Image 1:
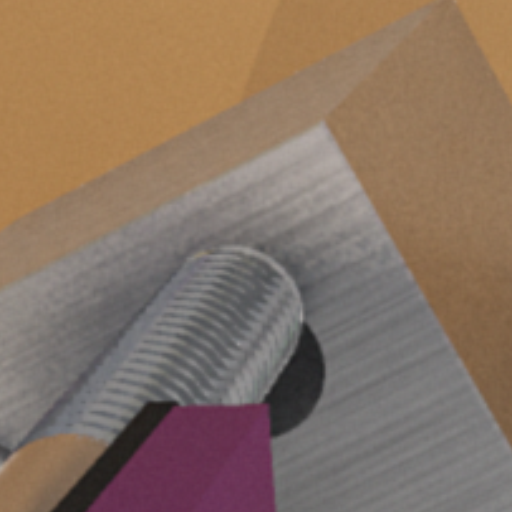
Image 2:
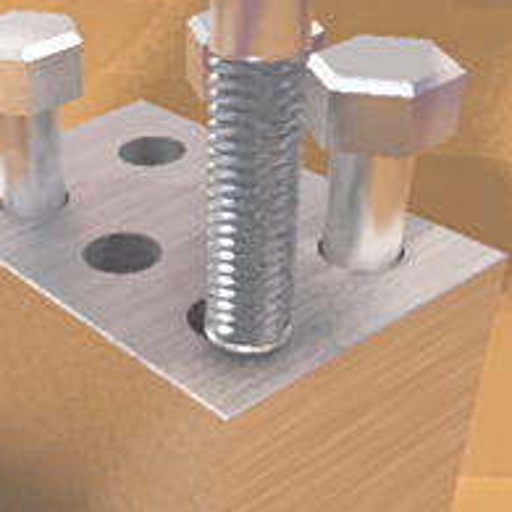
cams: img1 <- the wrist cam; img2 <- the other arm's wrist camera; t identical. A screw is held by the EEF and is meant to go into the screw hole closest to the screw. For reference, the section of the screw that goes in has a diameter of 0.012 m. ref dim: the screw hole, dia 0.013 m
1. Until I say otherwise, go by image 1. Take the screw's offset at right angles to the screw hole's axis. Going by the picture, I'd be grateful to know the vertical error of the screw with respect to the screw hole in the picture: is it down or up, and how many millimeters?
Up, 5.7 mm

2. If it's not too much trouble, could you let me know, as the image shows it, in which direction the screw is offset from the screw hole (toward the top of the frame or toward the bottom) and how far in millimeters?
Toward the top of the frame, 5.7 mm

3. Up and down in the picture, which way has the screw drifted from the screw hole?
Up

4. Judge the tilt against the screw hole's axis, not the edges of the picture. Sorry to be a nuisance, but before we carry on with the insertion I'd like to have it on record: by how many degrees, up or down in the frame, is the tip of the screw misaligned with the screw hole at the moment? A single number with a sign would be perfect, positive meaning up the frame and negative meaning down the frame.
+2°

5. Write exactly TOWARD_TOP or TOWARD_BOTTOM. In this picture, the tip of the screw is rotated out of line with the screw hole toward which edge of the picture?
TOWARD_TOP
